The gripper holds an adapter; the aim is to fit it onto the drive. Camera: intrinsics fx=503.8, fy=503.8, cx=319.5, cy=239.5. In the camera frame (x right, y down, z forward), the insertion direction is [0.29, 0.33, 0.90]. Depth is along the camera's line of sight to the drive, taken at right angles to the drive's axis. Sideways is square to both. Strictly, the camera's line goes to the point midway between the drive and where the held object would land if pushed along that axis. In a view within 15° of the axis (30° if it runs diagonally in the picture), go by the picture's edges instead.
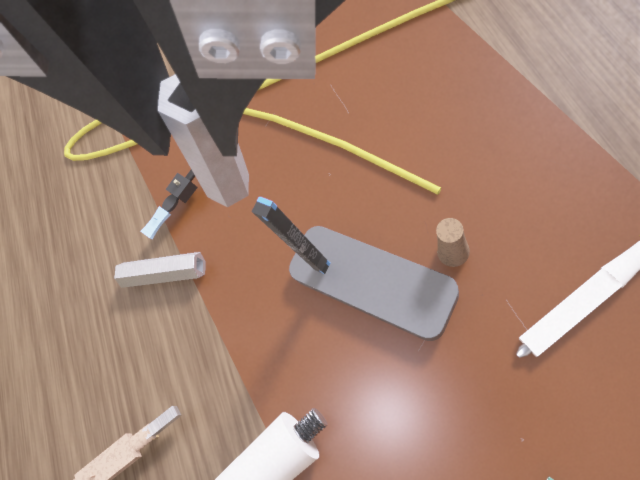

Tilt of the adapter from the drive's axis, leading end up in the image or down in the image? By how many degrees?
down, 10°
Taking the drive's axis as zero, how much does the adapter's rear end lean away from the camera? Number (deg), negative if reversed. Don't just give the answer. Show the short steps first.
Leading end at (228,185)
30 mm back along its center line: (206,136)
If it were straight, that would be at (175,136)
The difference has a component of 19.1 px towards the camera
At about 2.96 px/mm, that's 19.1 / 2.96 = 6.5 mm
Its rear end leans asin(6.5 / 30) = 13° that way, so its leading end points away from the camera
Answer: -13
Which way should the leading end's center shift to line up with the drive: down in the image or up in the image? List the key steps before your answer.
Leading end at (228,185), drive at (262,206)
Gap along the axis ≈ 23.2 mm
Pushed straight on, it lands at (258,214)
Its miss has a component of 7.8 px down in the image
Scale that way ≈ 2.84 px/mm
Offset = 7.8 / 2.84 = 2.7 mm
Answer: up
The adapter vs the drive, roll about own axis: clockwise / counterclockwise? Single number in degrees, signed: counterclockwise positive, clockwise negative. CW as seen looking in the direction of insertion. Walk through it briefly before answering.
Across its leading end, its midline runs from (217,202) to (238,169)
Matched to the drive, that would run from (218,202) to (238,169)
So it's rolled about 1° clockwise
Answer: -1
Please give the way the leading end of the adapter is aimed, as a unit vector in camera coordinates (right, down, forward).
[0.01, 0.31, 0.95]
